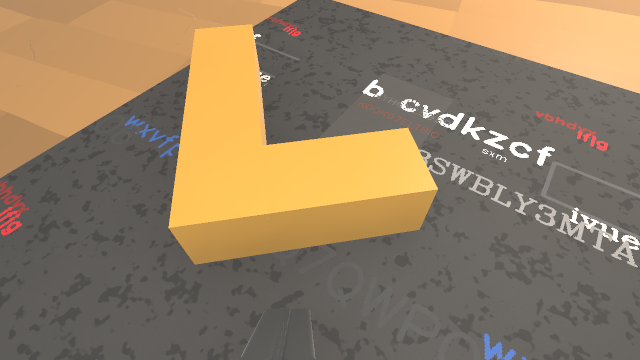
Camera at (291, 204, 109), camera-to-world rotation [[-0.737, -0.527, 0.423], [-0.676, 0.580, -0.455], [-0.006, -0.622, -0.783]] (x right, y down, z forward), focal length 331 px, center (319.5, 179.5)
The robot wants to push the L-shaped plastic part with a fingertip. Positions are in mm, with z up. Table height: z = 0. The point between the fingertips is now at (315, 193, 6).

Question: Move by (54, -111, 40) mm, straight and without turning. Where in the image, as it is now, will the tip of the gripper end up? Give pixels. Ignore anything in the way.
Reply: (381, 6)

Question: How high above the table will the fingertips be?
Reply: 46 mm

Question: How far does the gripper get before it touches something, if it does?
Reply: About 28 mm

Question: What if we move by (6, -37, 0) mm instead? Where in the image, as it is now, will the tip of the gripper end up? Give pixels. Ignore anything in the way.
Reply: (351, 237)

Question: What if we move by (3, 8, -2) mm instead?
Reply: (262, 349)

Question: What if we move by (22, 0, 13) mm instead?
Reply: (229, 266)
